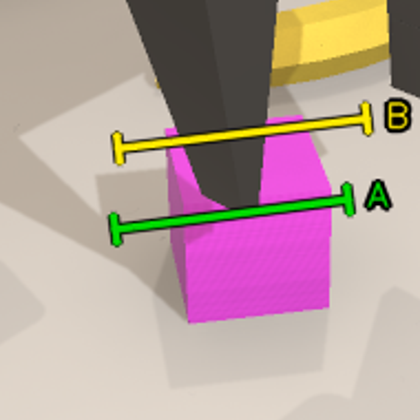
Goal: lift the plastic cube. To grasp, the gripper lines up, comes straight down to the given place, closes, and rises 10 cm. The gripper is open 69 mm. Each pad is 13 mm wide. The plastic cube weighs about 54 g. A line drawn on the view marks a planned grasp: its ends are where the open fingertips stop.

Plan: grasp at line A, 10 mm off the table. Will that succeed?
Yes
